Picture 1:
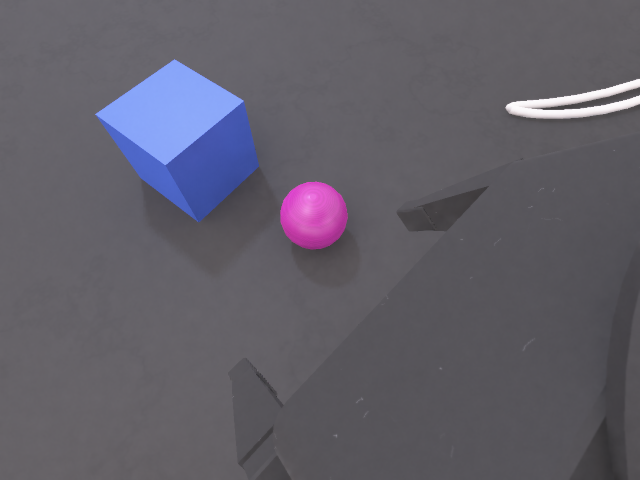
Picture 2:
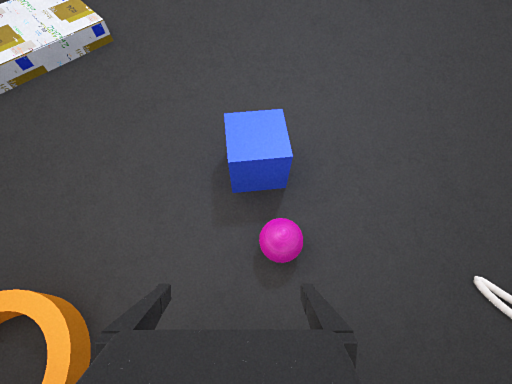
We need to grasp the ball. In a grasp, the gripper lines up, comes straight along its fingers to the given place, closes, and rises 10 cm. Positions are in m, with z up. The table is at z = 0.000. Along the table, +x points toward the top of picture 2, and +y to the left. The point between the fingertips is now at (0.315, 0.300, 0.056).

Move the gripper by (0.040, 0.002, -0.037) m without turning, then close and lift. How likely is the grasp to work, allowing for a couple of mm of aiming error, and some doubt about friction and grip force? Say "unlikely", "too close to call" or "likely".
unlikely

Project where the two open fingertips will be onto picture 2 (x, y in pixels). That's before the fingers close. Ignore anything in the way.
(189, 243) and (286, 243)

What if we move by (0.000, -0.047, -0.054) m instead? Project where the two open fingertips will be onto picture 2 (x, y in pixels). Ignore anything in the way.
(251, 301) and (350, 301)

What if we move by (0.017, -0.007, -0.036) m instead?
(197, 274) and (300, 274)

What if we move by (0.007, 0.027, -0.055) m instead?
(156, 292) and (253, 291)

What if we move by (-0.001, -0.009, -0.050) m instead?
(201, 302) and (302, 302)
